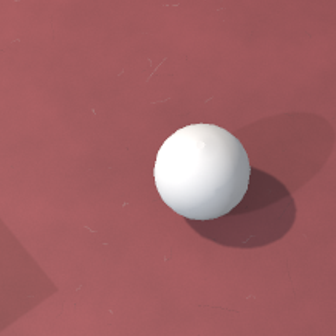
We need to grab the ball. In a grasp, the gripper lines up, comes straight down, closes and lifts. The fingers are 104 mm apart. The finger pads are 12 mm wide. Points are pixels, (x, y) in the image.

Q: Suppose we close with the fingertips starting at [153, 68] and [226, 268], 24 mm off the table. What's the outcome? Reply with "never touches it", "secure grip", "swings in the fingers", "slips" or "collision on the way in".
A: secure grip
